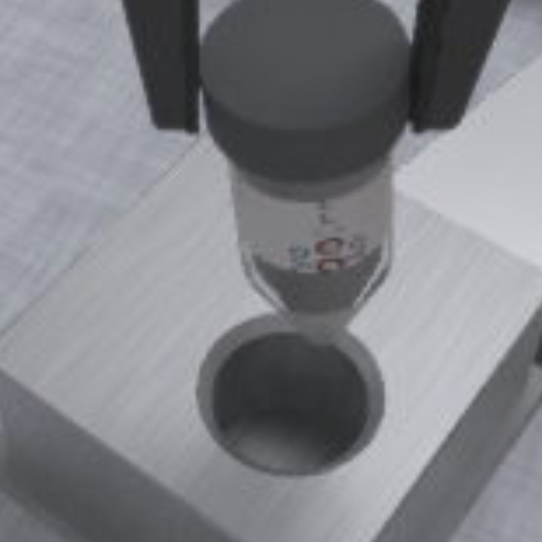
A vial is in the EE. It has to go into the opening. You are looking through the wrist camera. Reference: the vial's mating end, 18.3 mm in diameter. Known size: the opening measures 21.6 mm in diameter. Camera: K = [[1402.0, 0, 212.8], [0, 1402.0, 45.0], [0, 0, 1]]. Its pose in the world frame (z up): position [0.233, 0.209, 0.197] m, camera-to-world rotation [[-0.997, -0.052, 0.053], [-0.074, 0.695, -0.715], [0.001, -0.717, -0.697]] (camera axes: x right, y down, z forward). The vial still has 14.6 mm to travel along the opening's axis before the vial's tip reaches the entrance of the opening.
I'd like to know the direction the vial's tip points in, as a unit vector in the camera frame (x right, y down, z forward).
[0.09, 0.72, 0.69]
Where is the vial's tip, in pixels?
x=322, y=330
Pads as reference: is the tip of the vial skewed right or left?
right
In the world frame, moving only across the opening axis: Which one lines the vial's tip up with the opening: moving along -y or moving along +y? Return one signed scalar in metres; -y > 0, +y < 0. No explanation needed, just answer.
0.0001
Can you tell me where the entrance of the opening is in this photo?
x=290, y=390
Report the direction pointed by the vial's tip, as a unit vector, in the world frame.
[-0.09, 0.00, -1.00]
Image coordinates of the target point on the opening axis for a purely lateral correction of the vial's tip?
x=295, y=328
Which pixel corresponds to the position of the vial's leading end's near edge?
x=321, y=345
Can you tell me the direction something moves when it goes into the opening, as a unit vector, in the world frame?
[0.00, 0.00, -1.00]
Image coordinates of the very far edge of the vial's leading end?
x=323, y=315
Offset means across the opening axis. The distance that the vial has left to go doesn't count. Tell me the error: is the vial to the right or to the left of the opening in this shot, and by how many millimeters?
To the right, 3.4 millimeters
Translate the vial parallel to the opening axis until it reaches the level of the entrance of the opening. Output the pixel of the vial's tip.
x=316, y=392
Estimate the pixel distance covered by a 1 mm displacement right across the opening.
7.4
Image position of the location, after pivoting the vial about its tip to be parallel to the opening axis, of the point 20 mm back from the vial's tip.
x=331, y=232
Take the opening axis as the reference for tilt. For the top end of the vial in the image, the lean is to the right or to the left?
left
